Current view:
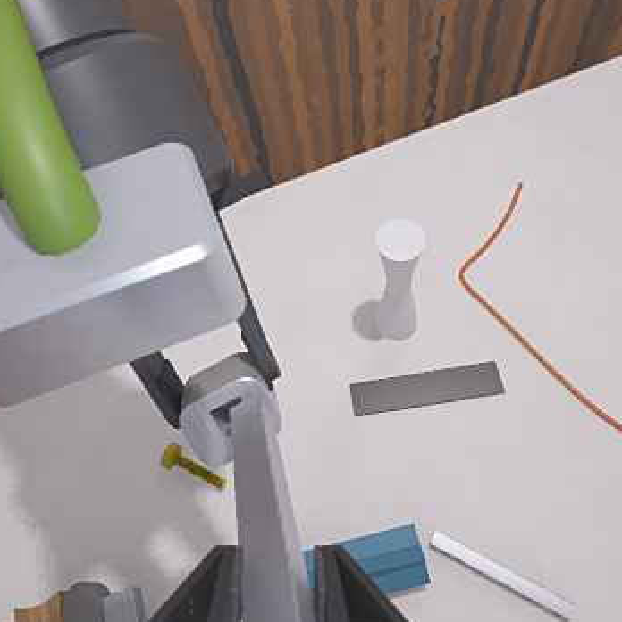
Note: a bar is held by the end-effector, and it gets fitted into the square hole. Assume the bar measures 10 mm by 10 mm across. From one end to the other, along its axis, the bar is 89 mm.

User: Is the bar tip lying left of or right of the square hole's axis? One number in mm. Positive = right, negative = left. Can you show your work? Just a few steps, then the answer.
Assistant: Tip at [251, 414], square hole at [232, 417]
Gap along the axis ≈ 3.4 mm
Pushed straight in, it lands at [250, 409]
Its miss has a component of 19.2 px right
Scale that way ≈ 3.3 px/mm
Offset = 19.2 / 3.3 = 5.8 mm
Final answer: +5.8
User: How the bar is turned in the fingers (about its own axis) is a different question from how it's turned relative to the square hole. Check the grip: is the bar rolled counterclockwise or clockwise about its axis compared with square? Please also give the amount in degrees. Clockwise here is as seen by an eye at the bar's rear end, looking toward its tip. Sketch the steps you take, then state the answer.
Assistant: Across its tip, its midline runs from [236, 422] to [266, 406]
Square in the fingers, that would run from [234, 415] to [268, 413]
So it's rolled about 28° counterclockwise
Final answer: 28 deg counterclockwise
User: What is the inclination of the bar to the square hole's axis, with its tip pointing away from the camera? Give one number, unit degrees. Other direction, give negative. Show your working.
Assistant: If it were straight, the bar would be seen about 27° from end-on
It's seen about 25° from end-on
Its rear end leans 27 - 25 = 2° toward the camera, so its tip points away from the camera
Final answer: +2
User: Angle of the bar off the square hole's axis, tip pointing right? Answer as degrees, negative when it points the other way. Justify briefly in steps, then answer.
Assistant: Tip at [251, 414]
50 mm back along its center line: [266, 516]
If it were straight, that would be at [263, 525]
The difference has a component of 2.8 px right
At about 4.65 px/mm, that's 2.8 / 4.65 = 0.6 mm
Its rear end leans asin(0.6 / 50) = 1° that way, so its tip points left
Final answer: -1
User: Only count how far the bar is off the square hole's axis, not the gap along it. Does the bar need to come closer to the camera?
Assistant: No.
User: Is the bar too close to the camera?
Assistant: Yes.
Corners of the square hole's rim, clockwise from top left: [208, 411], [239, 395], [255, 423], [225, 439]
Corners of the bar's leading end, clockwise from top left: [228, 409], [258, 392], [273, 420], [244, 436]
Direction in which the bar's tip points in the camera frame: [-0.11, -0.15, 0.98]
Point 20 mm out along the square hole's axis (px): [233, 453]
